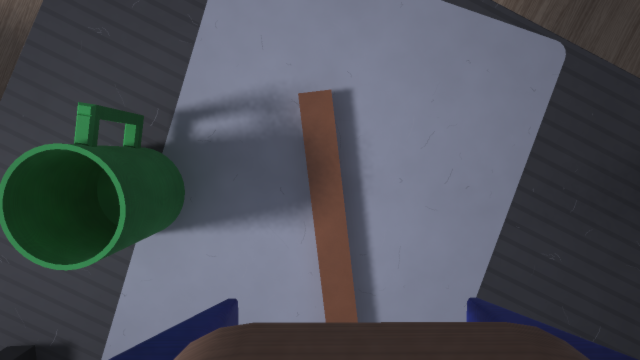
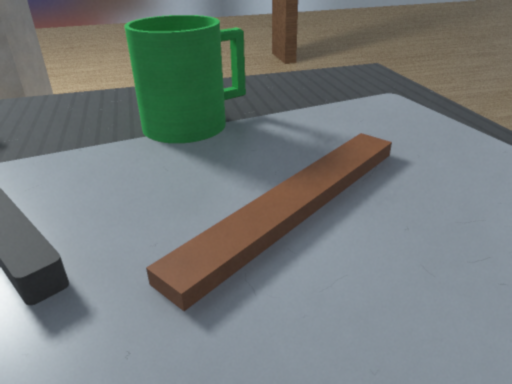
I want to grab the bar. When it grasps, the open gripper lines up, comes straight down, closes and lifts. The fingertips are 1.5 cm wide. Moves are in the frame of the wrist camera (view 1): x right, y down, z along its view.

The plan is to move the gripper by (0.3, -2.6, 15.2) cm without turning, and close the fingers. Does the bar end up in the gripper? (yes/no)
yes
